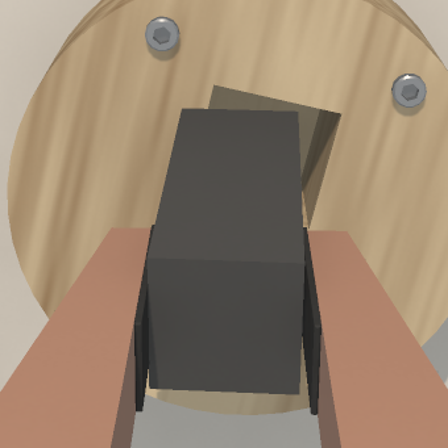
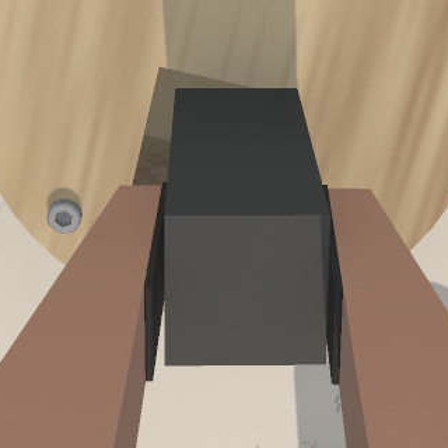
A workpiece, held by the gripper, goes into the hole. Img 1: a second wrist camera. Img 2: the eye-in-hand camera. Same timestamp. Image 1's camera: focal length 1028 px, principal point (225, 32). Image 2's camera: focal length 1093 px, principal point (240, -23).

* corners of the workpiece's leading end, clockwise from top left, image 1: (181, 108), (298, 111), (294, 215), (182, 211)
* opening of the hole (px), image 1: (262, 158)
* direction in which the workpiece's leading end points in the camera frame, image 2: [-0.03, -0.21, 0.98]

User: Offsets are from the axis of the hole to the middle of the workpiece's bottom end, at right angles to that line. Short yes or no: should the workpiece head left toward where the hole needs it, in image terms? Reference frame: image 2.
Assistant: Yes
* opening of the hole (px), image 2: (211, 144)
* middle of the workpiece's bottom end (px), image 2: (235, 145)
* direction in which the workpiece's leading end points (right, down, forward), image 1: [0.05, -0.32, 0.95]
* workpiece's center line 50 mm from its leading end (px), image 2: (245, 283)
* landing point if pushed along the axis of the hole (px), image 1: (239, 159)
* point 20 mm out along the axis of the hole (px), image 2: (207, 195)

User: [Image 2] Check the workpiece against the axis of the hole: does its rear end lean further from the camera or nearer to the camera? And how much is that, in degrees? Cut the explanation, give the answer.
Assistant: nearer, 3.3 degrees

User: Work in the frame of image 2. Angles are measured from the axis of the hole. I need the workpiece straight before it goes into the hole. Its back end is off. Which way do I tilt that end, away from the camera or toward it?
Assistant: Away from the camera.
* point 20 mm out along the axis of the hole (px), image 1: (265, 204)

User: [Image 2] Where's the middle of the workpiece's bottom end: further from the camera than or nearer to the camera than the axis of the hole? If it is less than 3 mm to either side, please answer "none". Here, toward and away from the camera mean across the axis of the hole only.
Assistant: none

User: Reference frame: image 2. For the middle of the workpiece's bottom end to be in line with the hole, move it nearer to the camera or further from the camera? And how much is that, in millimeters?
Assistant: further, 0.5 mm
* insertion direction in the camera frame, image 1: [0.01, -0.27, 0.96]
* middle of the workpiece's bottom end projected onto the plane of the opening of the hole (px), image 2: (236, 142)
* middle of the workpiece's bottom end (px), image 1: (239, 162)

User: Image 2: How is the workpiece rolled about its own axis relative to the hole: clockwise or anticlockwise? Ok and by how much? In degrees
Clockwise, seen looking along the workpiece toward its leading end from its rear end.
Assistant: anticlockwise, 12.6 degrees

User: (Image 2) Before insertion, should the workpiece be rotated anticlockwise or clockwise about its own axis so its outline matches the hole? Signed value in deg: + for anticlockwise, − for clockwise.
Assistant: -12.6

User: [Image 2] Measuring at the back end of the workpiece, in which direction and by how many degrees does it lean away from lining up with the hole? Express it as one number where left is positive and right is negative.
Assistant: -2.1°
